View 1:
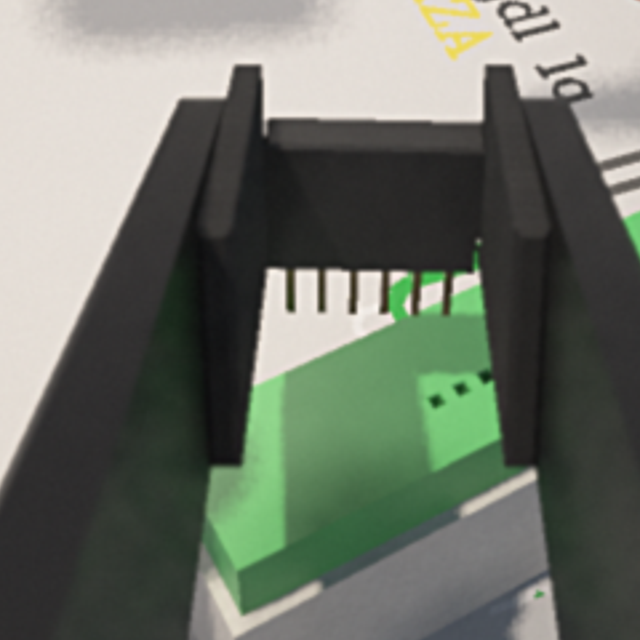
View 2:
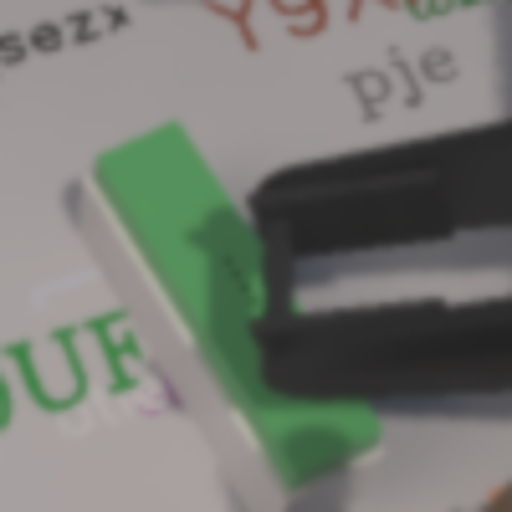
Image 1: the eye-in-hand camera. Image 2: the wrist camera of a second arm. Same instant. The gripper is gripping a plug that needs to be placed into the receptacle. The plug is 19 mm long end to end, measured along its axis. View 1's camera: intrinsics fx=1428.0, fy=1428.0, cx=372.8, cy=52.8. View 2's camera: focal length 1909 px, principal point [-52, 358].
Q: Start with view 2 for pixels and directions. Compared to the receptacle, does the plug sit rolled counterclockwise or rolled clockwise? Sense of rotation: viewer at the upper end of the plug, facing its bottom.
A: clockwise
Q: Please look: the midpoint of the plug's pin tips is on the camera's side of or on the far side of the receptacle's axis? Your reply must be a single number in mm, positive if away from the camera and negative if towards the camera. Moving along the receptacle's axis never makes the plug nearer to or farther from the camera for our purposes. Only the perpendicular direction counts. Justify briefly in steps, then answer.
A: View 2: bottom at [273, 333], receptacle at [250, 294]
View 1: bottom at [368, 310], receptacle at [498, 370]
Let g be the gap along the axis, d the offset away from view 2's camera, and s the offset to the right in view 2
s ≈ 4.9 mm
In view 2 it looks -4.6 mm out along the axis: 0.46 g + 0.89 d - 0.02 s = -4.6
In view 1 it looks 3.2 mm out along the axis: 0.59 g - 0.08 d - 0.81 s = 3.2
Solving: g = 10.7 mm, d = -10.6 mm
Final answer: -10.6
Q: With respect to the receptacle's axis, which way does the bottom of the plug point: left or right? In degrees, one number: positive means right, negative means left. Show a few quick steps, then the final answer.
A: Bottom at [273, 333]
10 mm back along its center line: [277, 301]
If it were straight, that would be at [283, 302]
The difference has a component of 6.2 px left
At about 7.3 px/mm, that's 6.2 / 7.3 = 0.8 mm
Its upper end leans asin(0.8 / 10) = 5° that way, so its bottom points right
Final answer: 5
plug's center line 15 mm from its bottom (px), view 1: [374, 174]
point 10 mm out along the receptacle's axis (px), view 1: [507, 299]
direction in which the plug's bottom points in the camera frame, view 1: [-0.03, 0.80, 0.60]
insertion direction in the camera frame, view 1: [-0.02, 0.74, 0.67]
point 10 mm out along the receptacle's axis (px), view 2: [258, 263]
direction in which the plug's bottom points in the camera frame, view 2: [0.11, 0.43, 0.89]
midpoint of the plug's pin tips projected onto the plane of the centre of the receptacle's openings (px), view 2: [264, 364]
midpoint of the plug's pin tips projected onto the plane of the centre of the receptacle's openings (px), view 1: [366, 387]
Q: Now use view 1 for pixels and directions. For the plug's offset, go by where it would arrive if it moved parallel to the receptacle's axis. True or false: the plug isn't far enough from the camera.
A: True
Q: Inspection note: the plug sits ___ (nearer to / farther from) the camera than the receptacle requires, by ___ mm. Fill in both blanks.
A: Nearer to, 2.9 mm
